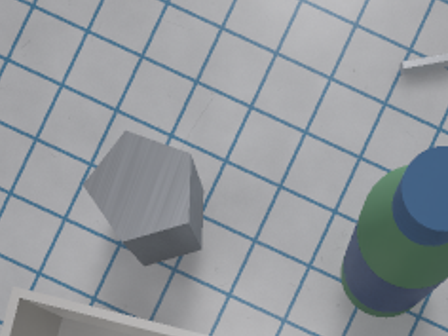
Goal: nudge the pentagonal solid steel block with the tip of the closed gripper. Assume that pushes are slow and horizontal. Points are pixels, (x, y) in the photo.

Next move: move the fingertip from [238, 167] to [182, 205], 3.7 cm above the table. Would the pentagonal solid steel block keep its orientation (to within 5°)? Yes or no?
No
